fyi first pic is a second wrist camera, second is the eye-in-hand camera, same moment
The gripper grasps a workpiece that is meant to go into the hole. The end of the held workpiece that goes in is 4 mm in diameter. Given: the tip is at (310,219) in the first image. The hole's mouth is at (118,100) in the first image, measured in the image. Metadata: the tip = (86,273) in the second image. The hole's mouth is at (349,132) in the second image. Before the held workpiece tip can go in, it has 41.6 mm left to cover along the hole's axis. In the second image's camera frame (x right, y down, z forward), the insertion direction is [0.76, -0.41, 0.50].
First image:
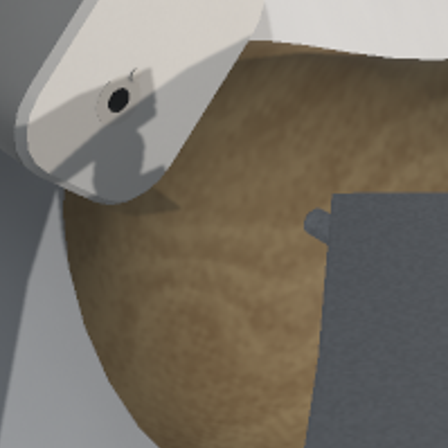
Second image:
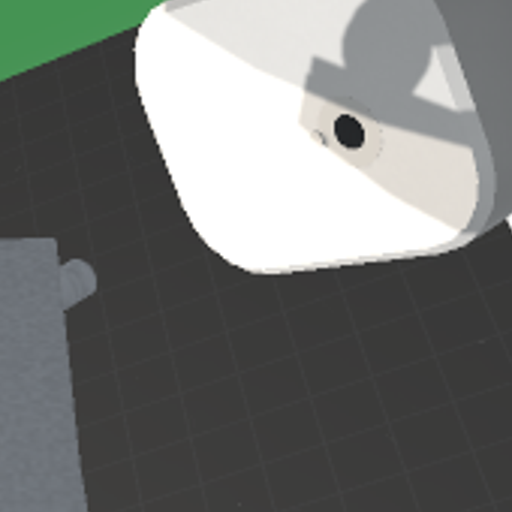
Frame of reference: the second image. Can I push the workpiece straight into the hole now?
No. Swing the workpiece's rear end 2° toward the camera, pivoting on its tip. Shift the workpiece 1 mm down in the image. Then slide it straight in.

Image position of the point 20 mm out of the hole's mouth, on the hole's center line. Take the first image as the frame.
(204,155)

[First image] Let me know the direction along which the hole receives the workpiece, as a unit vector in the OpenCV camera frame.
[-0.75, -0.47, 0.47]

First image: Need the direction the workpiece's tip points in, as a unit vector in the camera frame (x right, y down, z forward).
[-0.75, -0.43, 0.50]

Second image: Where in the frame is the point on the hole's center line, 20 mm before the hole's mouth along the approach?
(232,198)

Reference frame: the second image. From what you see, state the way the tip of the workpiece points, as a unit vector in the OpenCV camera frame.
[0.76, -0.45, 0.47]

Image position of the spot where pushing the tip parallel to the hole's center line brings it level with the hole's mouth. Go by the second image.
(343,127)

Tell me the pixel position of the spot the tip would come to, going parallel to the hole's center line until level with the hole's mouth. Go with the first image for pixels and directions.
(123,99)

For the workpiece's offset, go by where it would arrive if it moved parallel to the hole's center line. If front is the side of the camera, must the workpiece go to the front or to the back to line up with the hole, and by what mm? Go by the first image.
To the front, 1 mm.

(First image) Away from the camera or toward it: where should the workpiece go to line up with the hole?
Toward it
